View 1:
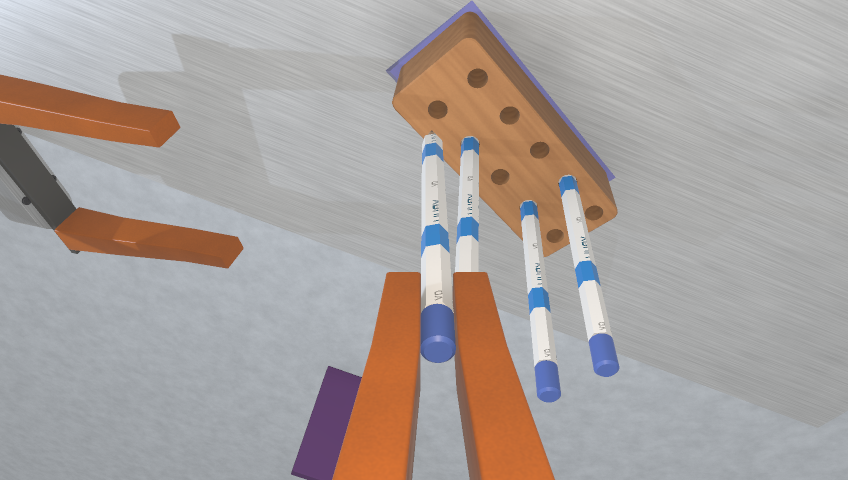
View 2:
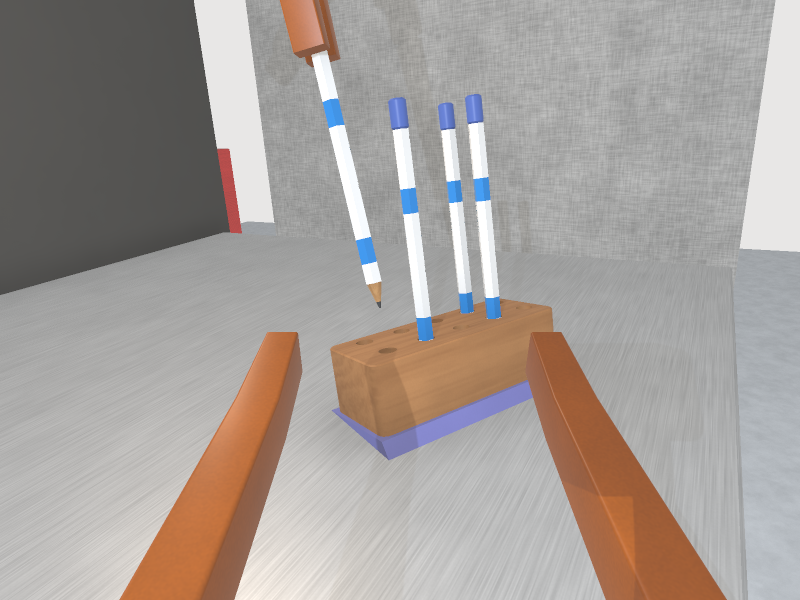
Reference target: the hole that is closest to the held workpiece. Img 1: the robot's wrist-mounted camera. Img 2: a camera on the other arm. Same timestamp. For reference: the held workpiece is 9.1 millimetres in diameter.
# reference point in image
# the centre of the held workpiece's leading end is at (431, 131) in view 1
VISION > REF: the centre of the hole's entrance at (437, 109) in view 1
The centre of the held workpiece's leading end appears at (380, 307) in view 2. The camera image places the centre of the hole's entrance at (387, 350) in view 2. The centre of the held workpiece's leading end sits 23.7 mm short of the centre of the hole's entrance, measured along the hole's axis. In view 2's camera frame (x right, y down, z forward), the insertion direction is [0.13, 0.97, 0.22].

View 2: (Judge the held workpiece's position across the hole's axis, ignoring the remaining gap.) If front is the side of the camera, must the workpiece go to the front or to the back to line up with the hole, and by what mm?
To the back, 1.3 mm.

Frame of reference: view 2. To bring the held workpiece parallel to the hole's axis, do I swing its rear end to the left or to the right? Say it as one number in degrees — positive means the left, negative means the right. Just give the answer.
-5

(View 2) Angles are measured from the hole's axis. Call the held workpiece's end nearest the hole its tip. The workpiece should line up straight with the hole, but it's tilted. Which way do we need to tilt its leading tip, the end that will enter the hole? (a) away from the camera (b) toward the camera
a
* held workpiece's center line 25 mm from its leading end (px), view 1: (432, 153)
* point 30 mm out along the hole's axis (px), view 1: (434, 139)
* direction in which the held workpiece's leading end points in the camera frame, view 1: [0.00, -0.52, 0.85]
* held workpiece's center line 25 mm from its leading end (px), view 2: (368, 260)
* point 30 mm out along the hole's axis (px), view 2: (380, 295)
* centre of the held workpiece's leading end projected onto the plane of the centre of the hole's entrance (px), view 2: (386, 351)
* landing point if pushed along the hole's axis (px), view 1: (434, 108)
